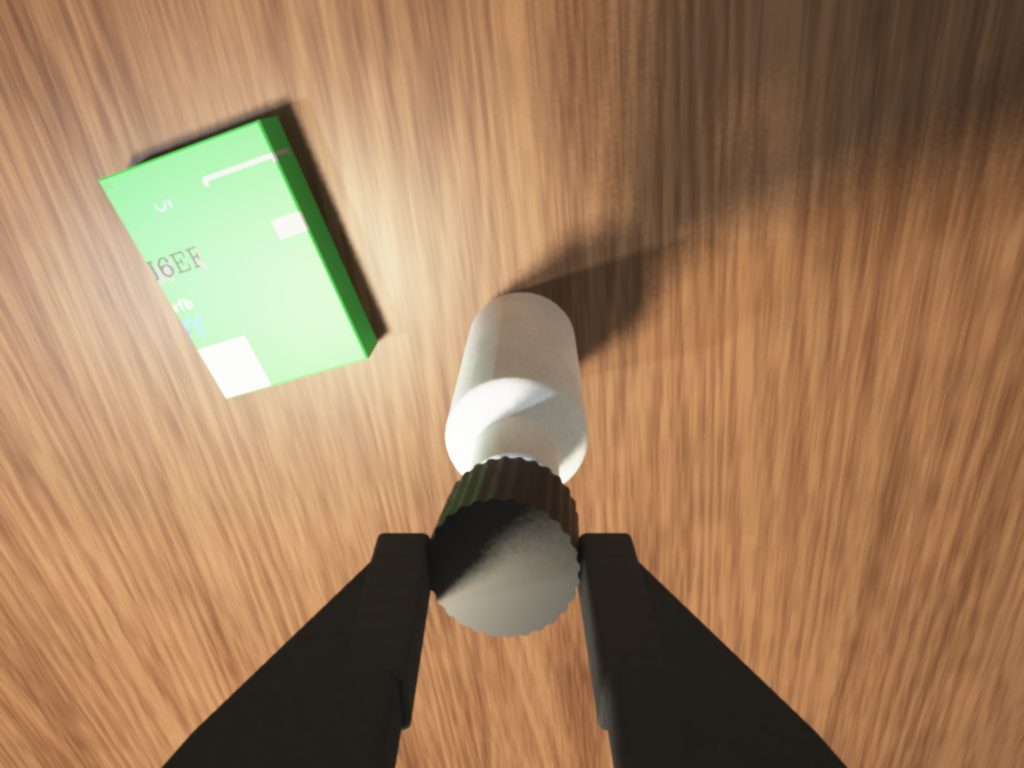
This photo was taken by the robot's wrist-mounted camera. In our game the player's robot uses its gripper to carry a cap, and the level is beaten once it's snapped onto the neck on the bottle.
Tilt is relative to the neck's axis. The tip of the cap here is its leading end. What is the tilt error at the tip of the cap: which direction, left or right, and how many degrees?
Right, 4°
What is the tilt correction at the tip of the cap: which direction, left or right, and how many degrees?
Left, 4°
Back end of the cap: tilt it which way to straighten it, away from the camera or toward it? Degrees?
Away from the camera, 12°
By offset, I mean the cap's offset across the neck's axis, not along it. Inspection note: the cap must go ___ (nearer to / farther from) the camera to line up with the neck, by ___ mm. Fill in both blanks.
Farther from, 6.9 mm
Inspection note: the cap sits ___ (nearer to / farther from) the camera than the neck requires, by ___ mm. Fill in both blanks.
Nearer to, 6.9 mm
